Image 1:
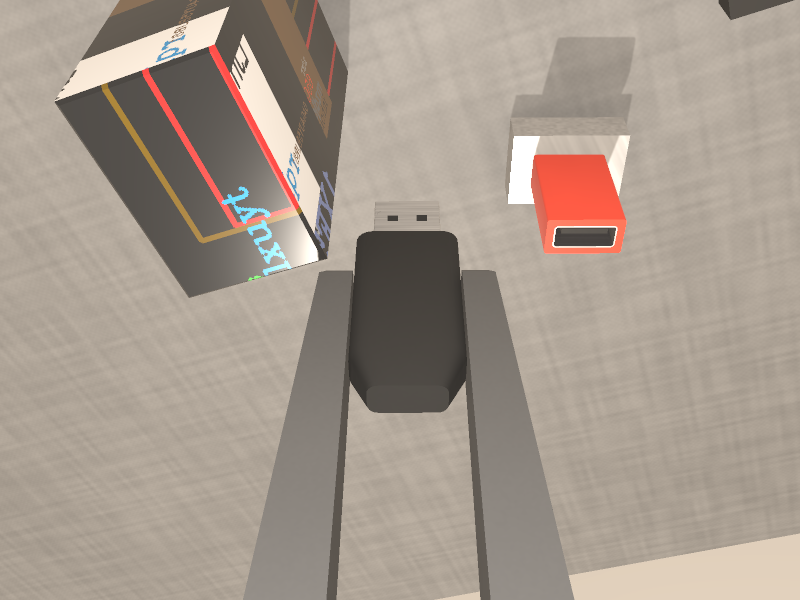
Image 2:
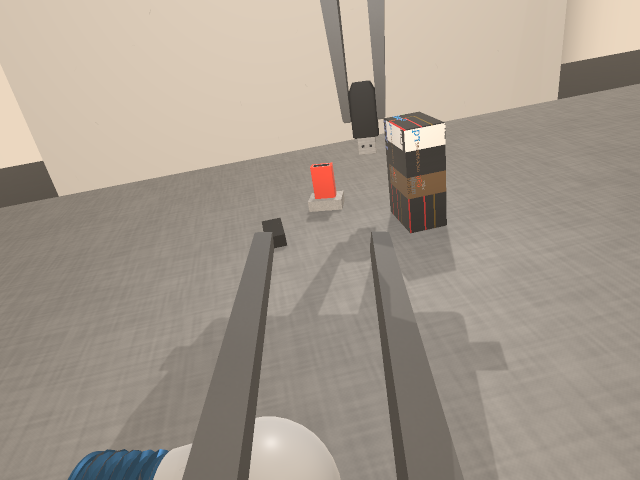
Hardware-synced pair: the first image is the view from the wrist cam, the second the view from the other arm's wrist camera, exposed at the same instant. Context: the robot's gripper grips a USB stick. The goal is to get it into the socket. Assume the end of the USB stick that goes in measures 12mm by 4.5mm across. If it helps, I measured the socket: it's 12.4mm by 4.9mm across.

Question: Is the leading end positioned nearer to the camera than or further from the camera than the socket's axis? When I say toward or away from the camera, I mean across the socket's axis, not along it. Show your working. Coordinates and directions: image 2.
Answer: Image 2: leading end at (367, 153), socket at (321, 165)
Image 1: leading end at (407, 210), socket at (584, 236)
Let g be the gap along the axis, d the offset away from image 2's camera, and s the offset to the right in image 2
s ≈ 34.7 mm
In image 2 it looks 3.5 mm out along the axis: 0.96 g + 0.29 d - 0.02 s = 3.5
In image 1 it looks -13.5 mm out along the axis: 0.62 g + 0.77 d - 0.15 s = -13.5
Solving: g = 10.1 mm, d = -18.9 mm
So: Nearer
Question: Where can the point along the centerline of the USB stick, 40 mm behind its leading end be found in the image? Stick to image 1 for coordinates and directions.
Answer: (407, 360)
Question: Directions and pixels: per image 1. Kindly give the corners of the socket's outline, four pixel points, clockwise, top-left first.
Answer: (556, 227), (616, 227), (612, 246), (553, 246)
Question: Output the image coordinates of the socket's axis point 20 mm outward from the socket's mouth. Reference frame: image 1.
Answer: (601, 299)
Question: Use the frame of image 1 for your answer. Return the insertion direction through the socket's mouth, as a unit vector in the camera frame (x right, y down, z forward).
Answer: [0.00, -0.65, 0.76]
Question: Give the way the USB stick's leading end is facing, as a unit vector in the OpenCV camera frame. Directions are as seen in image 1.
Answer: [0.00, -0.65, 0.76]
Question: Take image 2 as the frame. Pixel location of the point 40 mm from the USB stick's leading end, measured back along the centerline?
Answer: (362, 94)
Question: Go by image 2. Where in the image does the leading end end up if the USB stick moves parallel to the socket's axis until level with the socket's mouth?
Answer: (369, 166)
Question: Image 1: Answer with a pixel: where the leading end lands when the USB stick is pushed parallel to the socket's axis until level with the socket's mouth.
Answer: (406, 181)
